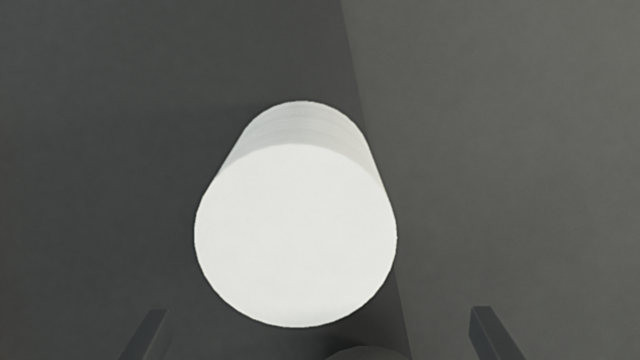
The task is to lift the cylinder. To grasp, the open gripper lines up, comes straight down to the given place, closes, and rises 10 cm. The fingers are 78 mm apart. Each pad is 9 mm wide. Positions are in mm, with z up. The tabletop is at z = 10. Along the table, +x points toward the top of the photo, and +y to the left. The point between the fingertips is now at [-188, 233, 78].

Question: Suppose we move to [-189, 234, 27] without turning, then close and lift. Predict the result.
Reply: A finger catches its edge, and pushes it aside.
